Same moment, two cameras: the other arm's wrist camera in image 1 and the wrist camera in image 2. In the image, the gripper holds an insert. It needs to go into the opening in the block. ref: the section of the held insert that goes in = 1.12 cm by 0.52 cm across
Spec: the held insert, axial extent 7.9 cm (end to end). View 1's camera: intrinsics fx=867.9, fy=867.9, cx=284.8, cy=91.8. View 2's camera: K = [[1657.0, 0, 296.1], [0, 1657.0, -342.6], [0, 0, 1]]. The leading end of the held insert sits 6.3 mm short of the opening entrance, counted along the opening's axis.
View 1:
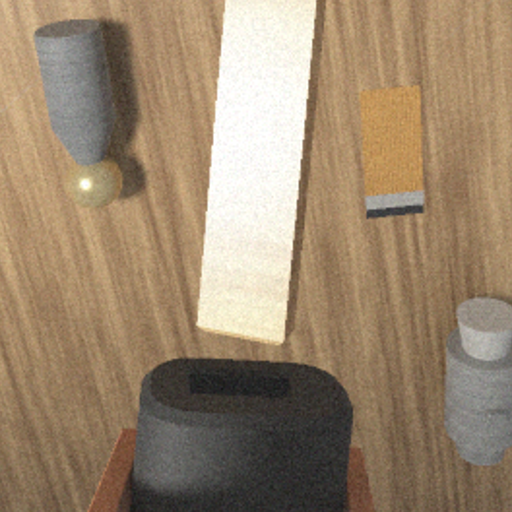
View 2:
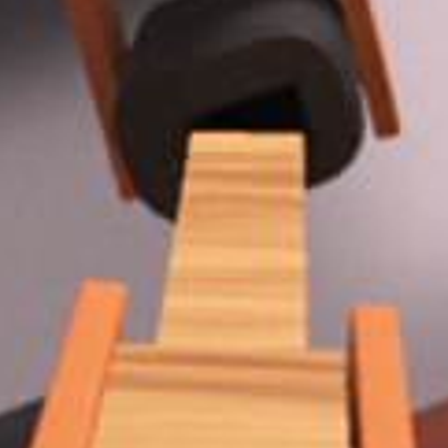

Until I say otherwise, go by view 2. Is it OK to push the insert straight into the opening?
No. Turn the insert 21° counterclockwise, as seen from its back end. Then slide it straight in.
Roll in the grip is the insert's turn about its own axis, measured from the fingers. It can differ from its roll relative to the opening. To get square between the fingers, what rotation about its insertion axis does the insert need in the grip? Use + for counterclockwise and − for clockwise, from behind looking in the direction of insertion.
-3°
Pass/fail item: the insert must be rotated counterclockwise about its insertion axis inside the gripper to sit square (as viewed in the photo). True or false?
False
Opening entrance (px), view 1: (241, 382)
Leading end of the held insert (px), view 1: (245, 333)
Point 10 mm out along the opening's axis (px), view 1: (248, 304)
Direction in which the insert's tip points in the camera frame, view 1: [-0.09, 0.99, 0.08]
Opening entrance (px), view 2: (247, 132)
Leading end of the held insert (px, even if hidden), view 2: (246, 156)
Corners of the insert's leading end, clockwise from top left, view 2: (200, 137), (294, 140), (293, 174), (199, 172)
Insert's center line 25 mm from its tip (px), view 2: (239, 262)
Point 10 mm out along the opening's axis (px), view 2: (245, 169)
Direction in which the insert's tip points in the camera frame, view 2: [0.00, -0.07, 1.00]
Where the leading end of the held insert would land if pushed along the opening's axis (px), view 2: (248, 133)
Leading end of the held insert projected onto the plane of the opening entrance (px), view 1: (241, 381)
